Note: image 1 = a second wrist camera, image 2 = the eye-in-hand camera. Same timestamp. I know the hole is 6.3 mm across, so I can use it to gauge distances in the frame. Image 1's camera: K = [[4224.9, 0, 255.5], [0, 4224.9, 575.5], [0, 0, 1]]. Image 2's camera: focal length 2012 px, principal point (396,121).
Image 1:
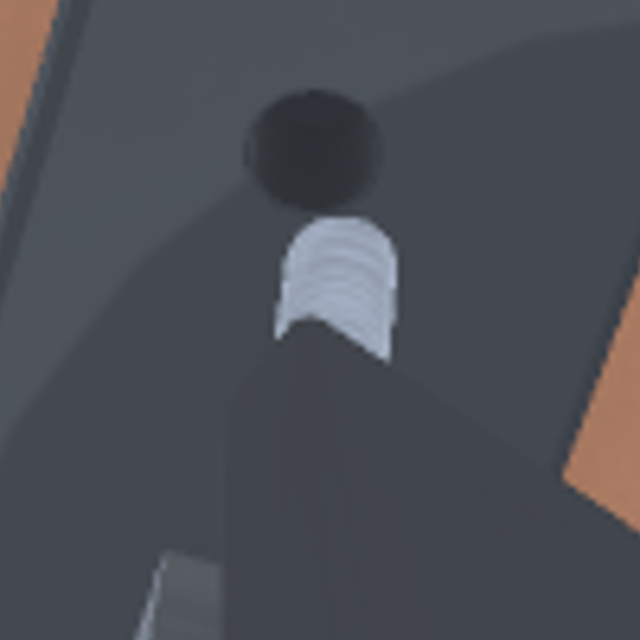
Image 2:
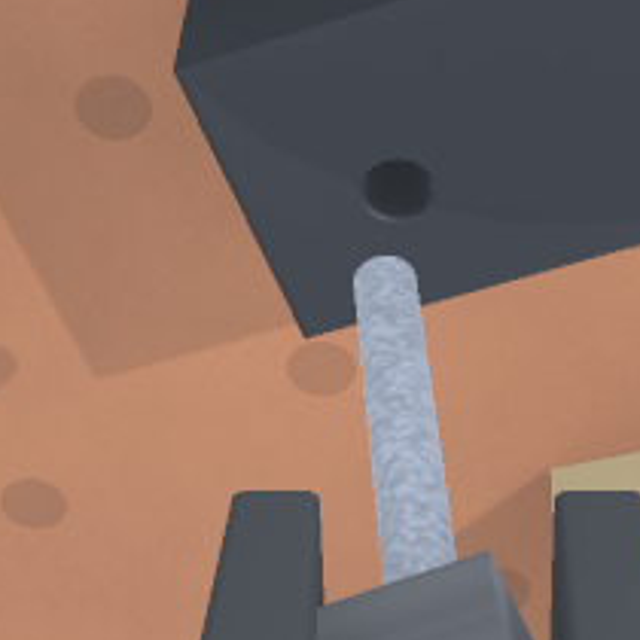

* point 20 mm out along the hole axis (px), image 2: (394,332)
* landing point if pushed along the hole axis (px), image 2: (387,180)
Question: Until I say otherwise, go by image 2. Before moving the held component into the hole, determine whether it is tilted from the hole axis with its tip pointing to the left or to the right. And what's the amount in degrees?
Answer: left, 5°
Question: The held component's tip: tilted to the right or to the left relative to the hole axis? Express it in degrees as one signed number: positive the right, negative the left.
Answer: -5
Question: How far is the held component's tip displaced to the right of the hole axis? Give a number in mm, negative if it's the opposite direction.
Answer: -0.9
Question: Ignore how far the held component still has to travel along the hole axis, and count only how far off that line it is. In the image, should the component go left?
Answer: No
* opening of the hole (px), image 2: (398,190)
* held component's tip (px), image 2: (385,281)
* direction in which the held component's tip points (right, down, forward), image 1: [0.07, -0.51, 0.86]
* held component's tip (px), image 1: (341,266)
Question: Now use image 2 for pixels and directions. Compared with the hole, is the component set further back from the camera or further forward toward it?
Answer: Further forward
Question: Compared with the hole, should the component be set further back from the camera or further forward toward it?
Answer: Further back
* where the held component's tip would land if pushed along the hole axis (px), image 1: (342,153)
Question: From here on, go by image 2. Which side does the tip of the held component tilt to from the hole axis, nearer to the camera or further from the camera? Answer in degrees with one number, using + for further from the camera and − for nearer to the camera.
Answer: 0
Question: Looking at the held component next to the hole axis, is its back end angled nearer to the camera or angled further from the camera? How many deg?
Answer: 0°
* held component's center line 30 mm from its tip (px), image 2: (416,540)
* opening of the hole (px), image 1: (313,153)
